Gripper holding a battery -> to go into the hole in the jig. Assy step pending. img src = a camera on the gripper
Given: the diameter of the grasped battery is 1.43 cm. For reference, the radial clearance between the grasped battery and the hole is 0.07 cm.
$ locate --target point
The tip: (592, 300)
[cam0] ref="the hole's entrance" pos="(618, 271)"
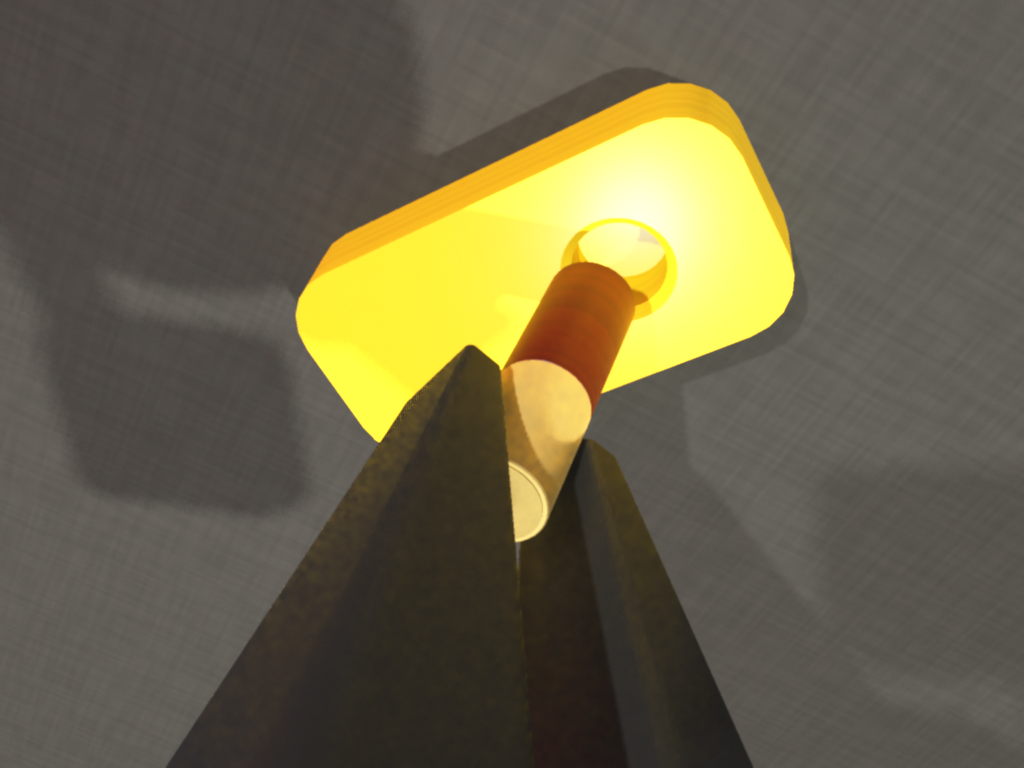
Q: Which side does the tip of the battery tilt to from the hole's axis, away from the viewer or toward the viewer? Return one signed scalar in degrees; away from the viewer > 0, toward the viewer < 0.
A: -3
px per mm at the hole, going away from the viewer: 5.5
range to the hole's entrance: 19.1 cm
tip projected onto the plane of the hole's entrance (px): (595, 276)

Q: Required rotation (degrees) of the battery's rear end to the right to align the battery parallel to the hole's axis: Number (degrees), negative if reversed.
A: 9

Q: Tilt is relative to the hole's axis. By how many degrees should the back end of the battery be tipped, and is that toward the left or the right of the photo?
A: 9°, toward the right.

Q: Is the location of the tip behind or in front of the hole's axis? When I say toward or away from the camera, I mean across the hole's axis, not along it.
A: behind
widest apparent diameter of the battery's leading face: 90 px
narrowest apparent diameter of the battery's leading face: 75 px
